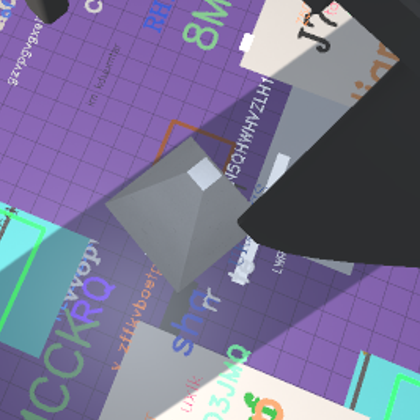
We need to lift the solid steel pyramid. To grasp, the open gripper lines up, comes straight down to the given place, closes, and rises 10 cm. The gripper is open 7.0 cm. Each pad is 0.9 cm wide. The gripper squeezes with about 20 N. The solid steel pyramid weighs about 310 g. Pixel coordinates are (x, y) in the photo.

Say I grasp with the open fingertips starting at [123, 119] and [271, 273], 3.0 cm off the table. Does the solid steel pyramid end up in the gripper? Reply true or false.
true
